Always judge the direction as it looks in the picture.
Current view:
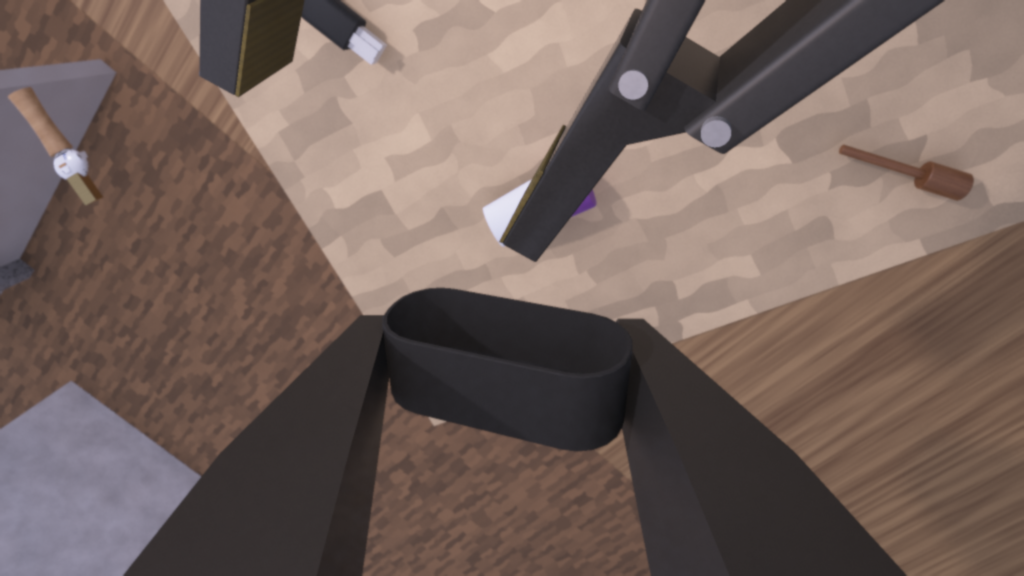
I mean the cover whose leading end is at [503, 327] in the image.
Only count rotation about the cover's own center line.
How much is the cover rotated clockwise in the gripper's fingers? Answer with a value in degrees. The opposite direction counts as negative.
+22.1
